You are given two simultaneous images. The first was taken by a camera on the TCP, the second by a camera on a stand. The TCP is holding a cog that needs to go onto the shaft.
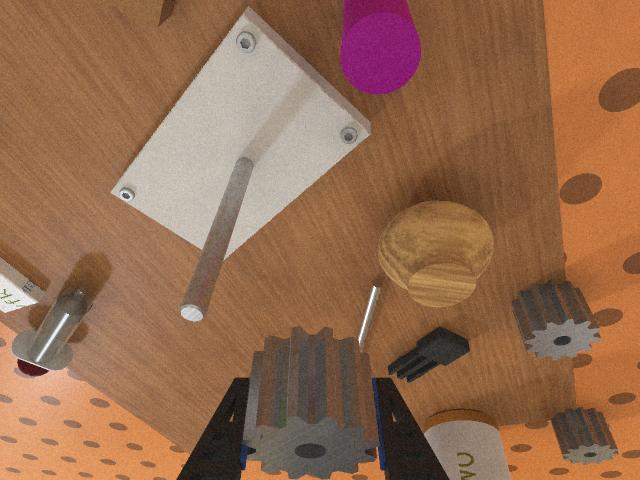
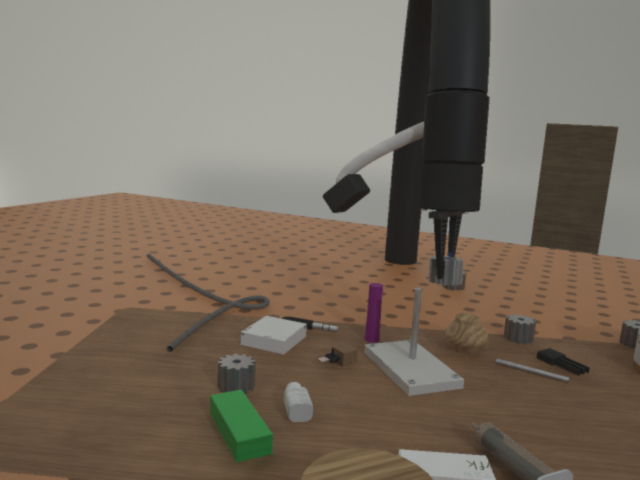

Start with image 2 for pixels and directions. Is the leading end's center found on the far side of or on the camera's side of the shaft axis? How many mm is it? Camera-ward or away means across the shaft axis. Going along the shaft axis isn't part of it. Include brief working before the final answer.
Image 2: leading end at (445, 282), shaft at (418, 288)
Image 1: leading end at (310, 363), shaft at (191, 314)
Let g be the gap along the axis, d the offset away from image 2's camera, and s the offset to the right in image 2
s ≈ 24.0 mm
In image 2 it looks 8.5 mm out along the axis: 0.96 g + 0.28 d - 0.01 s = 8.5
In image 1 it looks 34.6 mm across the axis (right is positive): 0.8 d + 0.6 s = 34.6
Solving: g = 1.7 mm, d = 25.3 mm
=> Far side, 25.3 mm

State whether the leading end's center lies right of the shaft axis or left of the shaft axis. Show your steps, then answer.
Leading end at (445, 282), shaft at (418, 288)
Gap along the axis ≈ 1.6 mm
Pushed straight on, it lands at (444, 283)
Its miss has a component of 25.4 px right
Scale that way ≈ 1.06 px/mm
Offset = 25.4 / 1.06 = 24.0 mm
=> Right

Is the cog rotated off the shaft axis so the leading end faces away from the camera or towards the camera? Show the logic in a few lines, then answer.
If it were straight, the cog would be seen about 74° from end-on
It's seen about 79° from end-on
Its rear end leans 79 - 74 = 5° away from the camera, so its leading end points towards the camera
=> Towards

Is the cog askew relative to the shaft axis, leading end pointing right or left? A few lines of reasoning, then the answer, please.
Leading end at (445, 282)
20 mm back along its center line: (446, 262)
If it were straight, that would be at (447, 262)
The difference has a component of 0.6 px left
At about 1.05 px/mm, that's 0.6 / 1.05 = 0.6 mm
Its rear end leans asin(0.6 / 20) = 2° that way, so its leading end points right
=> Right
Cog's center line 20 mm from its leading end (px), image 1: (310, 435)
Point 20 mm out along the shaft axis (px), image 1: (166, 387)
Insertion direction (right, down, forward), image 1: [0.08, -0.67, 0.74]
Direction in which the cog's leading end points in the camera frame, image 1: [0.00, -0.63, 0.77]
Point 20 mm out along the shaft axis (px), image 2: (420, 267)
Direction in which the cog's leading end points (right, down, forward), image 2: [-0.04, 0.99, 0.12]
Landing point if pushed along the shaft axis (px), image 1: (311, 358)

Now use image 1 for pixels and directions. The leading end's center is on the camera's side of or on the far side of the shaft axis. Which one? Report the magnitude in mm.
Far side, 9.8 mm

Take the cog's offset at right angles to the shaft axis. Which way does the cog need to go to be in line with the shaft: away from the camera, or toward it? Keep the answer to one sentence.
It needs to go toward the camera.

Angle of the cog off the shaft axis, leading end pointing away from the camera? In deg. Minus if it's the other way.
4
